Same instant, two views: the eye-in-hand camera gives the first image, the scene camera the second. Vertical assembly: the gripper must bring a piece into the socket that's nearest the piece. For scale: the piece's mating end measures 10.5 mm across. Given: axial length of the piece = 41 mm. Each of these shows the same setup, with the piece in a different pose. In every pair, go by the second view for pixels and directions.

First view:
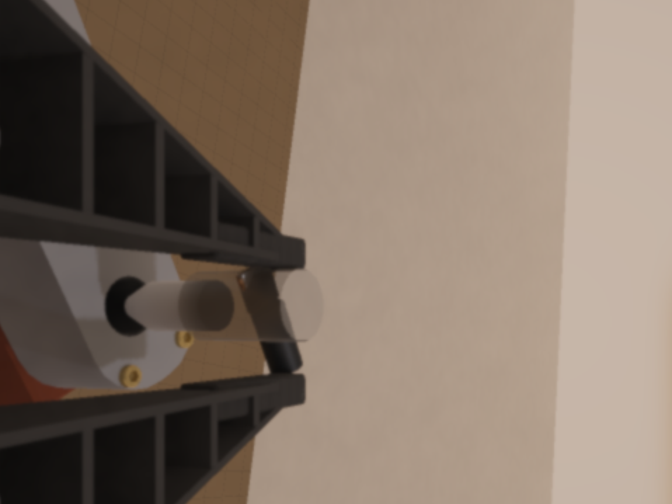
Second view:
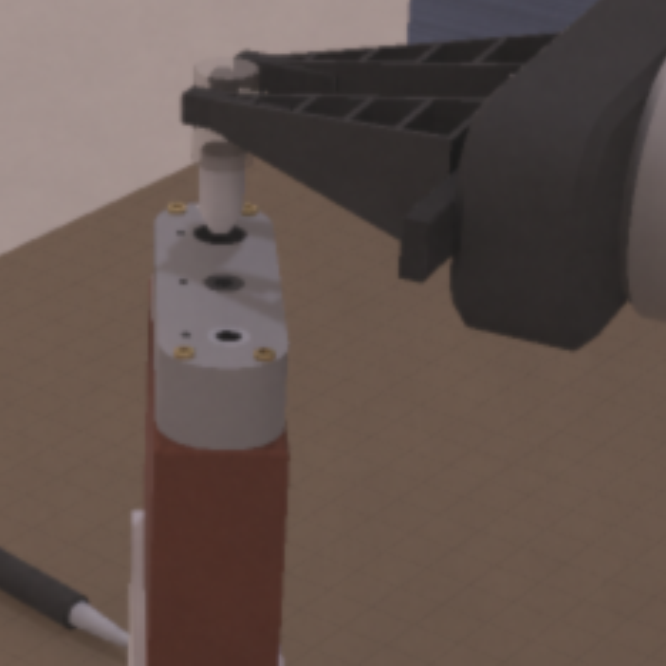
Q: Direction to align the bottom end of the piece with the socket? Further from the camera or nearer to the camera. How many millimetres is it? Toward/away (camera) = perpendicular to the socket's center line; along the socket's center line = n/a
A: 0.0 mm

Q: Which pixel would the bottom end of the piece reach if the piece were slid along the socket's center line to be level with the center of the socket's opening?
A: (219, 233)

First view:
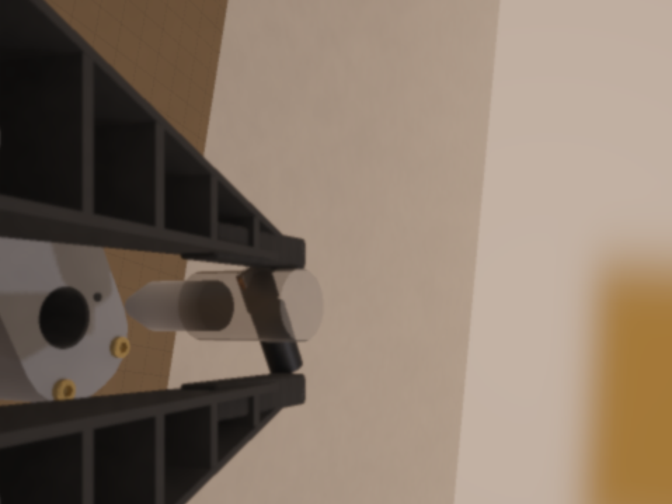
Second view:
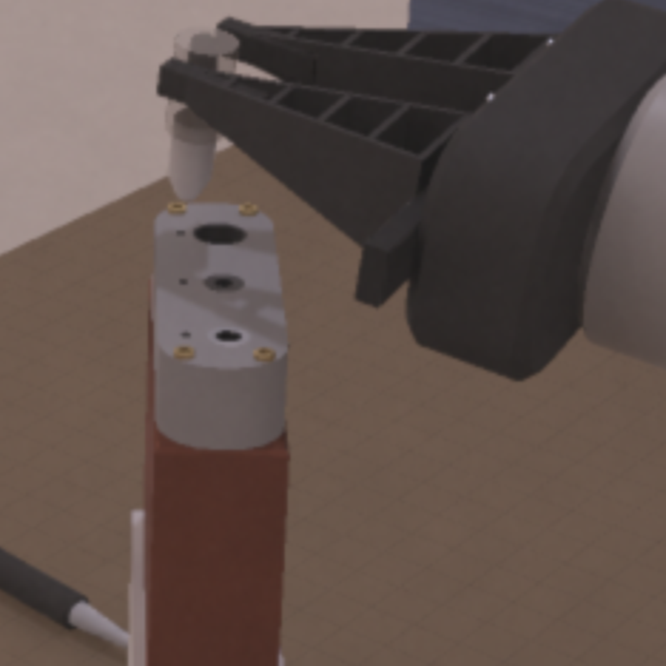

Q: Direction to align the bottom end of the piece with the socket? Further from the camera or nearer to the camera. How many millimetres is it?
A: nearer, 0.8 mm

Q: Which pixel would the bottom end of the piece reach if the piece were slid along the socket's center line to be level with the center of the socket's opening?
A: (185, 231)

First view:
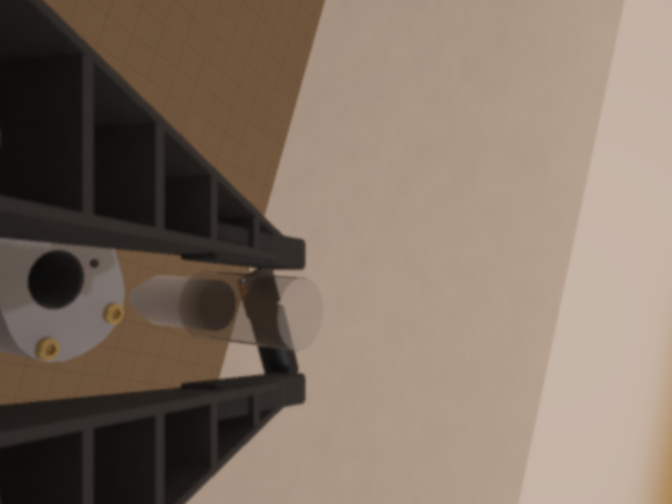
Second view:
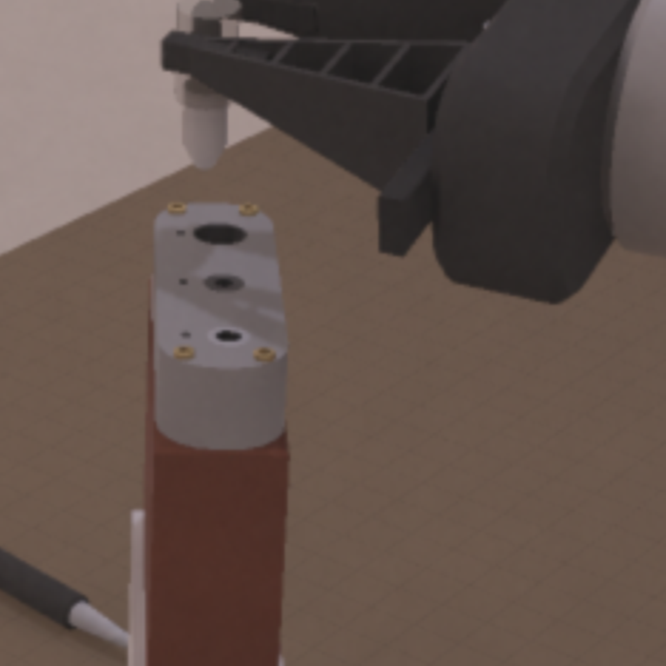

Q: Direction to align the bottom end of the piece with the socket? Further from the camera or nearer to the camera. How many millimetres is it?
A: nearer, 3.1 mm

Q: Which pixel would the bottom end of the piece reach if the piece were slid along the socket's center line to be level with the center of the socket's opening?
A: (201, 228)

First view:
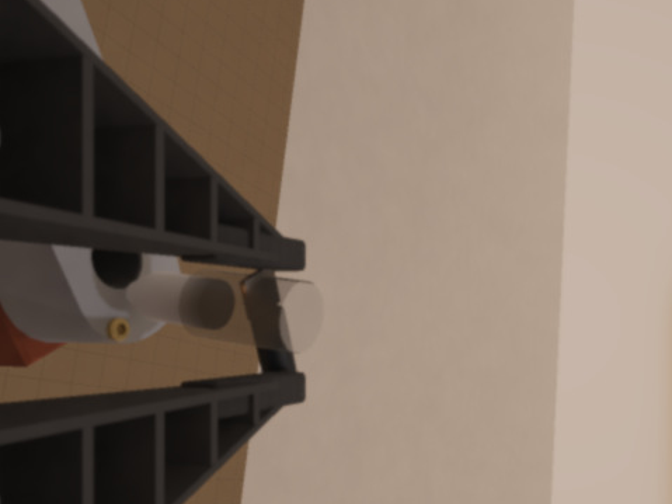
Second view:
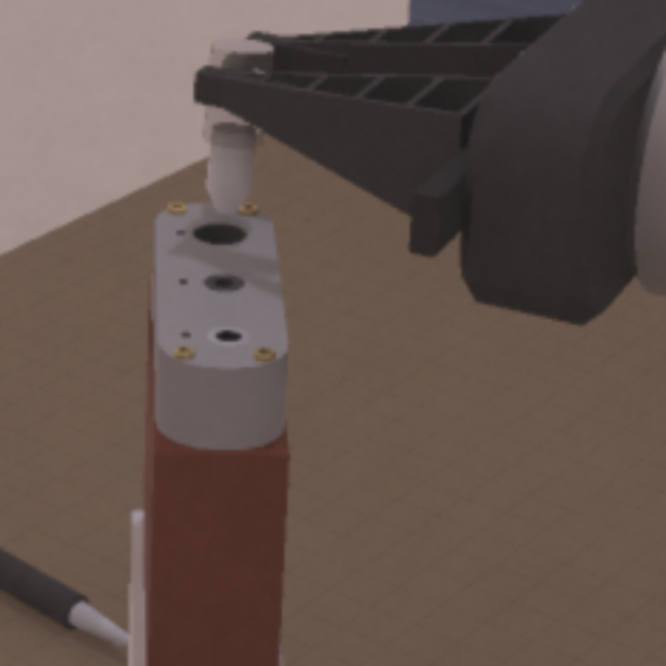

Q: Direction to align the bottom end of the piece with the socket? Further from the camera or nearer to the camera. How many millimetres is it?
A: nearer, 7.2 mm

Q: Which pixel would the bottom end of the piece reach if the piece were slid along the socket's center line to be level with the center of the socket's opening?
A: (225, 222)

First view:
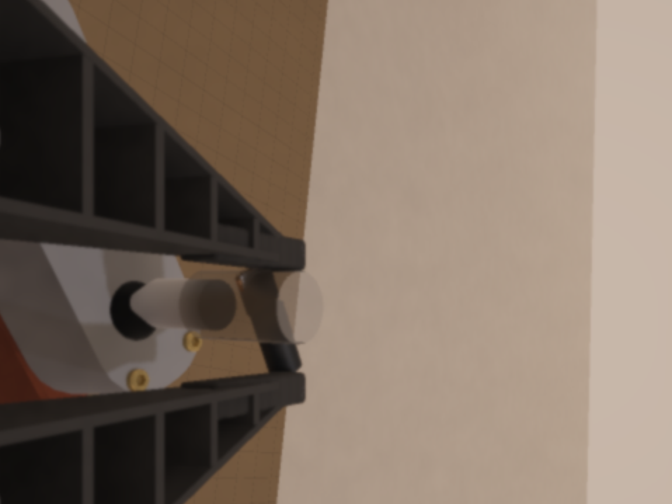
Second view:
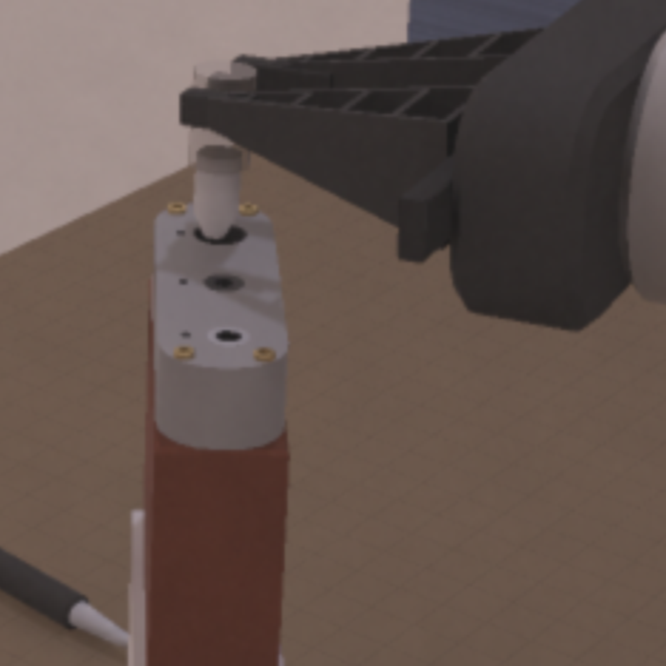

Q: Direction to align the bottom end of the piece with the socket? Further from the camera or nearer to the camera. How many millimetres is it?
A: further, 1.3 mm

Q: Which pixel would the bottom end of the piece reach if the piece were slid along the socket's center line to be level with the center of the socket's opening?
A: (214, 236)
